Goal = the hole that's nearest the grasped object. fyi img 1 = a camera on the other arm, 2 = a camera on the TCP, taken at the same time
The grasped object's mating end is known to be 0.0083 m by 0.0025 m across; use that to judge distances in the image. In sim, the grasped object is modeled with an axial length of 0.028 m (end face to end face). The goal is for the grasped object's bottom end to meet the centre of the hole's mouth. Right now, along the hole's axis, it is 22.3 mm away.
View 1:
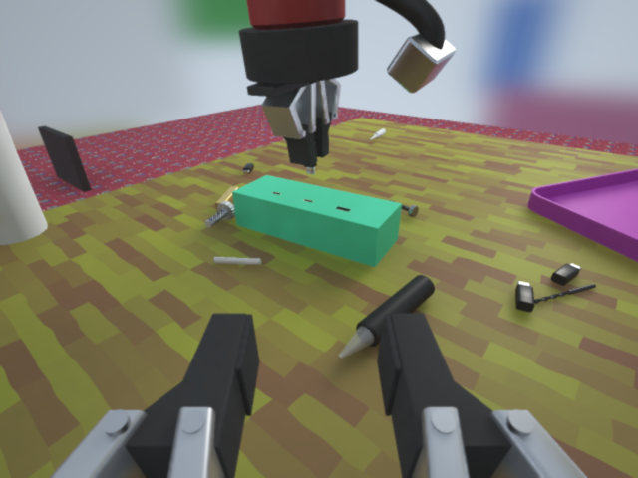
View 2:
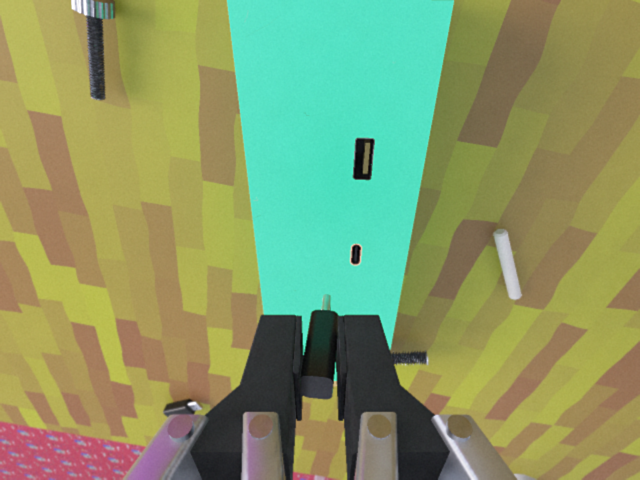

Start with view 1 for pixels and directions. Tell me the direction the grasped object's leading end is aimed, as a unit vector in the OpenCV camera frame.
[0.06, 0.89, 0.46]

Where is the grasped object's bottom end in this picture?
(310,173)

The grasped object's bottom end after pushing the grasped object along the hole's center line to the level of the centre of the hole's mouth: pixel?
(311,197)

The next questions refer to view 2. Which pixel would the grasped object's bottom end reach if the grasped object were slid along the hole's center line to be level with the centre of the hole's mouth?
(331,257)

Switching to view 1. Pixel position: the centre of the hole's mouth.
(308,200)

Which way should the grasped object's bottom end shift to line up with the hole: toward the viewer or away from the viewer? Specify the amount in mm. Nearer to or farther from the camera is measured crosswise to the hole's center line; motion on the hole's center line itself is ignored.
Toward, 8 mm

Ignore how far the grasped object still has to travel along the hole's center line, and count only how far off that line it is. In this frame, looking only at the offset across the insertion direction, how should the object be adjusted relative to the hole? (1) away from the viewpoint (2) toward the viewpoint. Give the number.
2

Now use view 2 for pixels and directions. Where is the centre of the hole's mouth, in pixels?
(355,254)

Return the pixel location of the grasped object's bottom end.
(327,302)

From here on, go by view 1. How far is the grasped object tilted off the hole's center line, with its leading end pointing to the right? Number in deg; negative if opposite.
2

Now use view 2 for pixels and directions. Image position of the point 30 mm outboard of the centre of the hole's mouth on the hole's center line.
(354,319)

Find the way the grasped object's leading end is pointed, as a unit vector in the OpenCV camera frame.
[0.11, -0.62, 0.77]

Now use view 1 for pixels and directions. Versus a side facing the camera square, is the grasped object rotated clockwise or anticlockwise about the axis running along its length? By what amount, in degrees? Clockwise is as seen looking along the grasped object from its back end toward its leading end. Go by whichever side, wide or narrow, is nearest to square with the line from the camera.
Hard to tell from this view: probably between 40° clockwise and 10° anticlockwise. A closer look or another angle would help.

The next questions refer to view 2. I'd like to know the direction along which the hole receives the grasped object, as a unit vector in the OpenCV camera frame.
[0.09, -0.58, 0.81]

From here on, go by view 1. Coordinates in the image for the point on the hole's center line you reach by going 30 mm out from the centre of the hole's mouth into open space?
(307,168)

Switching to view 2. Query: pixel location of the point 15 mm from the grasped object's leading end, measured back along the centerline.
(322,344)

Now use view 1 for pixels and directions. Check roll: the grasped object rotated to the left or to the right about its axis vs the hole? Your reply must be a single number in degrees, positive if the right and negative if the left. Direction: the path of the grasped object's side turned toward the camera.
0

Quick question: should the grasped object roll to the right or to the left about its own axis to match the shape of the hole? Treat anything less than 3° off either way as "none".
none
